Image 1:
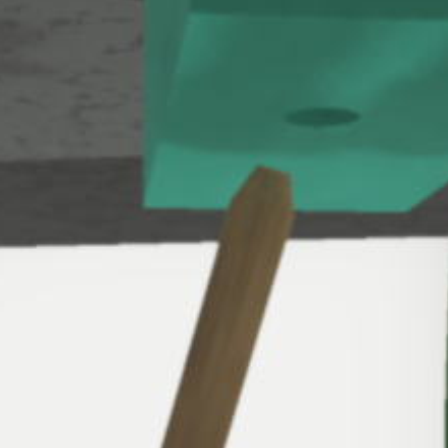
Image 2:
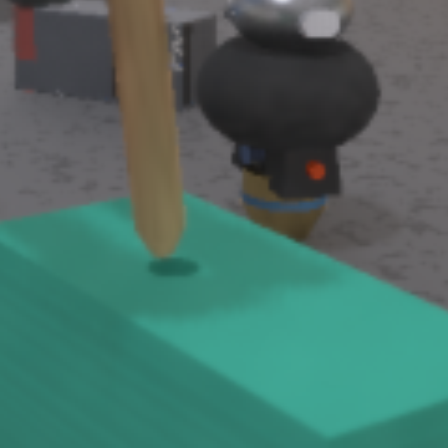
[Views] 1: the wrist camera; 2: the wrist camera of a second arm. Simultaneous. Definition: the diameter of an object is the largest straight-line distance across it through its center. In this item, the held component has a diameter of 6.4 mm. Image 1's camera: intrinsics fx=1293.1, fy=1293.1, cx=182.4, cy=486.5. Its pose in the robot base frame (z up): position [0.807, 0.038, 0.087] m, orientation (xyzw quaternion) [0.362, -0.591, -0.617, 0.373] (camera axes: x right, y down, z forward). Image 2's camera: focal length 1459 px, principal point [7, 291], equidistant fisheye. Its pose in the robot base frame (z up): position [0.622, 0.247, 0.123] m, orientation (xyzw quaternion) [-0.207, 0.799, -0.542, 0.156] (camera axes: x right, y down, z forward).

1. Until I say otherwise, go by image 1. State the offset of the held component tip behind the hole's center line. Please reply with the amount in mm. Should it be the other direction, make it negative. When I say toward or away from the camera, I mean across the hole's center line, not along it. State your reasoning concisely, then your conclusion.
Image 1: tip at [273, 169], hole at [321, 117]
Image 2: tip at [162, 249], hole at [173, 267]
Let g be the gap along the axis, d the offset away from image 1's camera, and s the offset to the right in image 1
s ≈ -4.4 mm
In image 1 it looks 4.7 mm out along the axis: 0.97 g + 0.24 d = 4.7
In image 2 it looks -1.4 mm across the axis (right is positive): 0.69 d + 0.72 s = -1.4
Solving: g = 4.2 mm, d = 2.6 mm
Answer: 2.6
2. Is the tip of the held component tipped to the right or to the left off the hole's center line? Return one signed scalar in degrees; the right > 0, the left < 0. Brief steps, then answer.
Tip at [273, 169]
20 mm back along its center line: [215, 370]
If it were straight, that would be at [271, 379]
The difference has a component of 58.0 px to the left
At about 10.28 px/mm, that's 58.0 / 10.28 = 5.6 mm
Its tail end leans asin(5.6 / 20) = 16° that way, so its tip points to the right
Answer: 16
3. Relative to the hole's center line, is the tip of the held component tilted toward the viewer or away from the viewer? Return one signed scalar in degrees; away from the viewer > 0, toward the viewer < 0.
-10
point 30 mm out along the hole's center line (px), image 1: [318, 440]
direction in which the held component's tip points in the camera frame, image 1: [0.27, -0.94, -0.22]
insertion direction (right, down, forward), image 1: [0.01, -1.00, -0.04]
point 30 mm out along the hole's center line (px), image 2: [175, 40]
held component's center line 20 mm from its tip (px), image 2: [148, 116]
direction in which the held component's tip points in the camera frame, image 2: [0.15, 0.77, 0.62]
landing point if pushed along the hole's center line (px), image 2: [162, 280]
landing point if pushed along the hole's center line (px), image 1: [274, 125]
